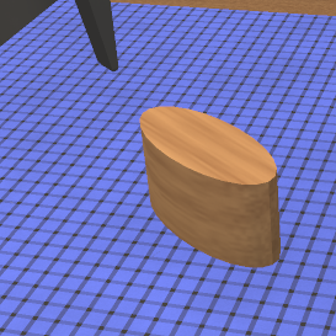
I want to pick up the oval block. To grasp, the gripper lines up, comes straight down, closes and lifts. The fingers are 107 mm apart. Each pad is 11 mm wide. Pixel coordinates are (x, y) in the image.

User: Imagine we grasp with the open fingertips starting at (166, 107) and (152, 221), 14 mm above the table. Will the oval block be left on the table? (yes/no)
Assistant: yes
